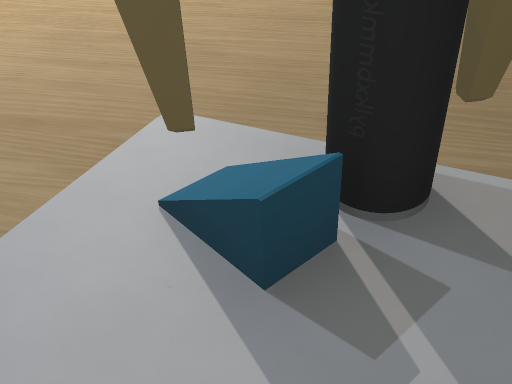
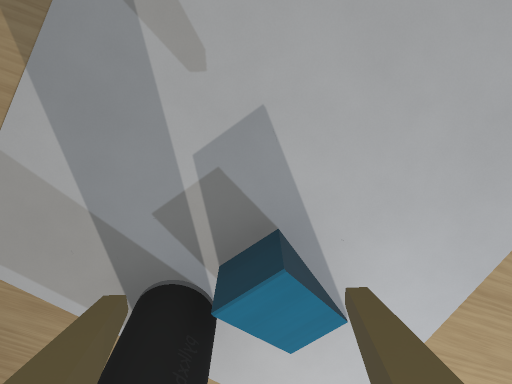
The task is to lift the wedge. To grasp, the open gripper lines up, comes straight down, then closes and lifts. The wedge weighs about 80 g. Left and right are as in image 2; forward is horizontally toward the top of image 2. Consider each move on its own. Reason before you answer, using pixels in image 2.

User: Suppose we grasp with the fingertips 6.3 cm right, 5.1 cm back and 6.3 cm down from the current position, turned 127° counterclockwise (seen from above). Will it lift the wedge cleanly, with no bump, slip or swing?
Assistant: Open fingertips: [310, 260] and [389, 352]
Their height above the table: 2.2 cm
Way in: clear.
Between the pads: nothing. They close 0.4 cm to the side of it.
Answer: No.

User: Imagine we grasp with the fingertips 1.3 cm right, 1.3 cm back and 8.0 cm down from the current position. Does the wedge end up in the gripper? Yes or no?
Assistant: Open fingertips: [195, 237] and [333, 232]
Their height above the table: 0.5 cm
Way in: clear.
The fingers overlap it by 4.2 cm from their tips.
They meet a corner or a slope.
That's too steep for friction to hold.
Answer: No
